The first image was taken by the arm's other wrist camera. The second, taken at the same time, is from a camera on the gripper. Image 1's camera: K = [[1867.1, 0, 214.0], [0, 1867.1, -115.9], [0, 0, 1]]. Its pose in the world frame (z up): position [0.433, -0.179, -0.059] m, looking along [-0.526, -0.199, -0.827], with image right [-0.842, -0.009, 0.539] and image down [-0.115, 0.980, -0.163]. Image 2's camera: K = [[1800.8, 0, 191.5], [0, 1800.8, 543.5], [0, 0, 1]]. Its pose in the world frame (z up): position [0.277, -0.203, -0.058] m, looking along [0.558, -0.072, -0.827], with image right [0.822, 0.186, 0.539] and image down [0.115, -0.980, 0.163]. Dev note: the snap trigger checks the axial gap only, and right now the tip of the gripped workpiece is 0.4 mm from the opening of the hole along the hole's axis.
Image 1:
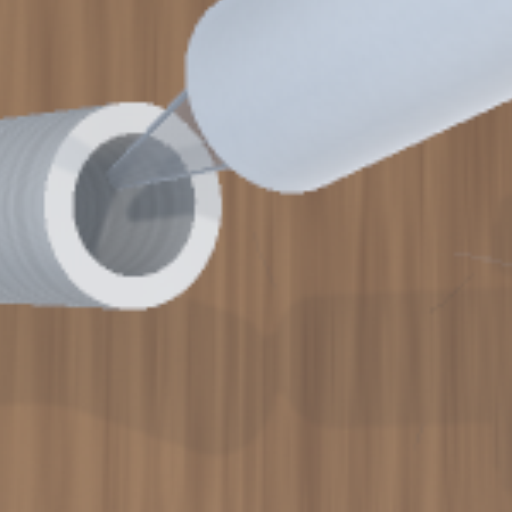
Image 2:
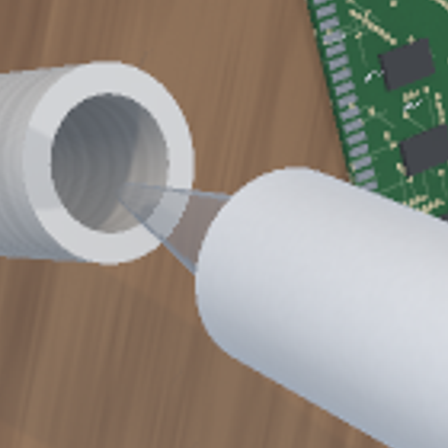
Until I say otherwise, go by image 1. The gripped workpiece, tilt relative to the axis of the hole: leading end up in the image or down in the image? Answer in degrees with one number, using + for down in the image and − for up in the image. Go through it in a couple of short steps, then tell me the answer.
Leading end at x=118, y=177
30 mm back along its center line: x=316, y=67
If it were straight, that would be at x=332, y=163
The difference has a component of 96.7 px up in the image
At about 14.4 px/mm, that's 96.7 / 14.4 = 6.7 mm
Its tail end leans asin(6.7 / 30) = 13° that way, so its leading end points down in the image
Answer: +13

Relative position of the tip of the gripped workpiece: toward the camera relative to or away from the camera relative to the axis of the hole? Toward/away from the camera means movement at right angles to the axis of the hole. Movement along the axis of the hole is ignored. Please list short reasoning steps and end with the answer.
Image 1: leading end at x=118, y=177, hole at x=135, y=204
Image 2: leading end at x=126, y=193, hole at x=110, y=163
Let g be the gap along the axis, d the offset away from image 1's camera, and s the offset downward in image 1
s ≈ -2.3 mm
In image 1 it looks -1.3 mm out along the axis: 0.5 g + 0.86 d + 0.01 s = -1.3
In image 2 it looks 1.3 mm out along the axis: 0.5 g - 0.85 d + 0.15 s = 1.3
Solving: g = 0.4 mm, d = -1.7 mm
Answer: toward
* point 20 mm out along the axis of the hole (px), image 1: x=270, y=198
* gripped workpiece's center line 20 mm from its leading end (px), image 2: x=249, y=252
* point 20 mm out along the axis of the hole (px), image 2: x=241, y=160
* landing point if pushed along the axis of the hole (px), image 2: x=124, y=193
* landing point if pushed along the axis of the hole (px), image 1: x=116, y=177

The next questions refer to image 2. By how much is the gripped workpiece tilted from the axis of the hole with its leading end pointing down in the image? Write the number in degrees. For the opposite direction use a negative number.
-13

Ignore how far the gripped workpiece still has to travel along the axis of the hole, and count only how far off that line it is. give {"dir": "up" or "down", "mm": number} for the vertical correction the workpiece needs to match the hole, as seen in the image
{"dir": "up", "mm": 2.5}

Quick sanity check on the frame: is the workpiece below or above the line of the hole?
Below
